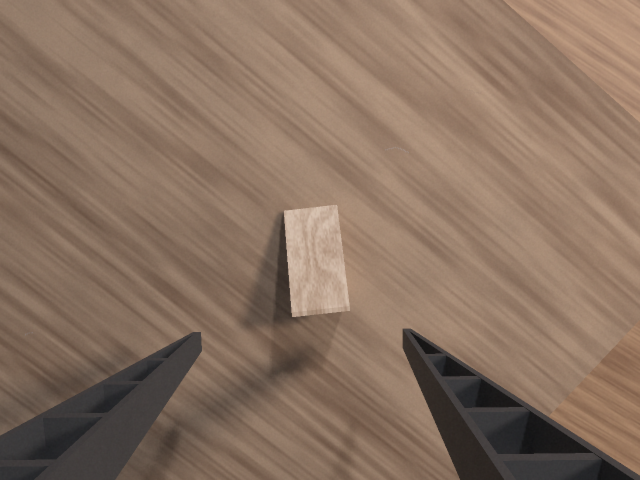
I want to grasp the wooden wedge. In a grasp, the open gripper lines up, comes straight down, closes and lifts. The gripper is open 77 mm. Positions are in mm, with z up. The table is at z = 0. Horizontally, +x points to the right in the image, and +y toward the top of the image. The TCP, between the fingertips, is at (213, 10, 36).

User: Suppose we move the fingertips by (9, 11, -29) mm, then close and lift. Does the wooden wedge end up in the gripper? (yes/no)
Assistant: yes

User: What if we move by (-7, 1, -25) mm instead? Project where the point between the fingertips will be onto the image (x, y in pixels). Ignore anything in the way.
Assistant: (290, 318)

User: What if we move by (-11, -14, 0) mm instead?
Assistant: (273, 374)

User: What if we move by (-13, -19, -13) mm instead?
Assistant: (272, 372)
